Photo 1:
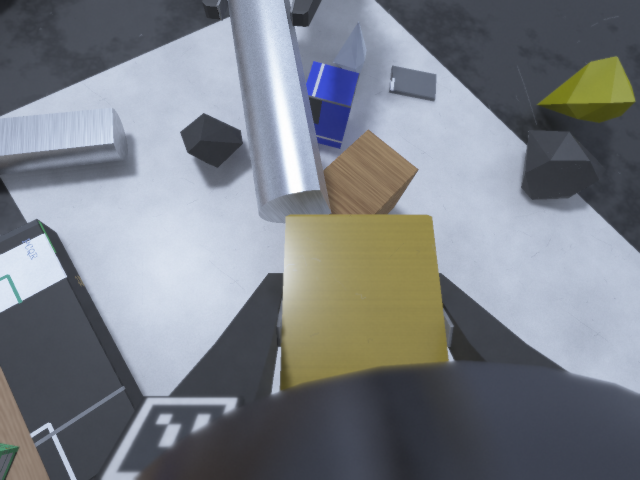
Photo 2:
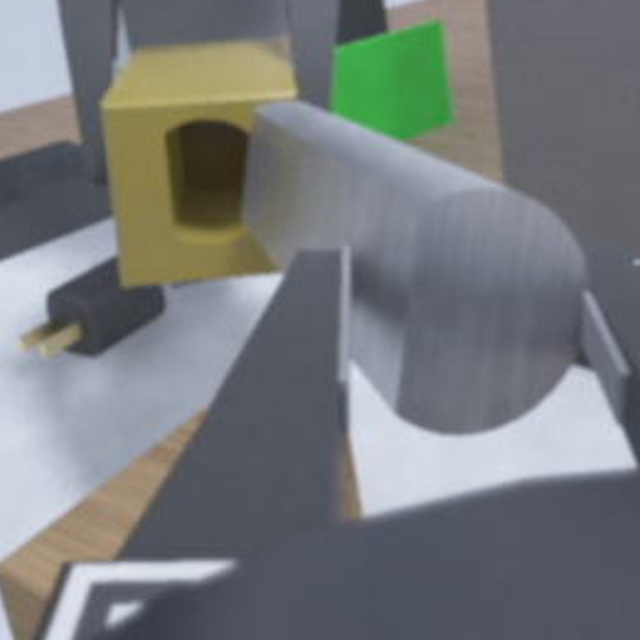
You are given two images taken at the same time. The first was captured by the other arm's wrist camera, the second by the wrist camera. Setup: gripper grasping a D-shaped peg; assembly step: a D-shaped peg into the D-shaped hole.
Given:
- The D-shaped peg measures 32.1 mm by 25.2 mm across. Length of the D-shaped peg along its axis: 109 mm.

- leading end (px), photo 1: (302, 208)
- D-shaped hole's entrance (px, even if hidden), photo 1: (352, 237)
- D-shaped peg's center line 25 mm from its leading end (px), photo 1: (291, 147)
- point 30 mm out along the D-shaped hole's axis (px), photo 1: (350, 167)
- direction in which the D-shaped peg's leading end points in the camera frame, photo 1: [0.18, 0.95, -0.25]
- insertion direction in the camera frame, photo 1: [0.00, 0.93, -0.36]
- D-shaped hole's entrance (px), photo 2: (207, 183)
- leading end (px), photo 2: (284, 168)
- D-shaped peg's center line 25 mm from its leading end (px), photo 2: (311, 188)
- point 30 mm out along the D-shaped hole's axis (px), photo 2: (203, 224)
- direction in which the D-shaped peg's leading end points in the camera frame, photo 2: [-0.28, -0.15, 0.95]
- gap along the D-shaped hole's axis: 9.4 mm
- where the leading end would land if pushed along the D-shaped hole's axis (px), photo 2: (283, 157)
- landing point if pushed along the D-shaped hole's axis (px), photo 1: (301, 231)

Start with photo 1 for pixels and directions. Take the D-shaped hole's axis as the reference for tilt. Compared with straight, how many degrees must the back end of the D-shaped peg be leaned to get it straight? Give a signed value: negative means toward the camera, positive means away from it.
+6°

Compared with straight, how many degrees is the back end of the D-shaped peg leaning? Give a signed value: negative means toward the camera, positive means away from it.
-6°

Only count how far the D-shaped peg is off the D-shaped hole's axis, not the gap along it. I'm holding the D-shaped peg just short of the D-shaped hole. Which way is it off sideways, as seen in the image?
Left.

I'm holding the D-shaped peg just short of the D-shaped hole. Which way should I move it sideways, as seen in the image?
Right.

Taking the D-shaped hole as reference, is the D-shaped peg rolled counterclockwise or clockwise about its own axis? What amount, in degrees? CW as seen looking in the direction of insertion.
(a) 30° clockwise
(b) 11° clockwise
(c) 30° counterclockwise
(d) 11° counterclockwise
b

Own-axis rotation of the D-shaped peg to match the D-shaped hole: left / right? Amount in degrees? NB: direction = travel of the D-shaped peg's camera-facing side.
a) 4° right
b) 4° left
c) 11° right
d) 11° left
c

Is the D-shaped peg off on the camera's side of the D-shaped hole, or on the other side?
the camera's side

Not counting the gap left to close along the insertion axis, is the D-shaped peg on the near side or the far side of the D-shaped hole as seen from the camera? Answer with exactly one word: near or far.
near
